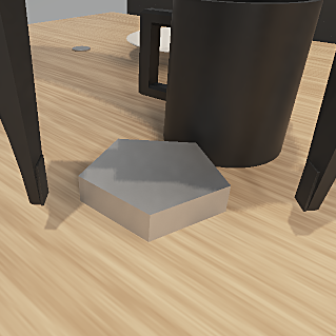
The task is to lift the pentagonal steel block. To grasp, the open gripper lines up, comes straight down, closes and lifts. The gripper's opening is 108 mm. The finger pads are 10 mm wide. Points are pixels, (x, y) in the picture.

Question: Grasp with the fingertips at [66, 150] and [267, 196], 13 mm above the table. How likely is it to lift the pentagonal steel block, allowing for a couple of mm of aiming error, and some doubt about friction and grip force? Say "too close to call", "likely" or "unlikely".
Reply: too close to call
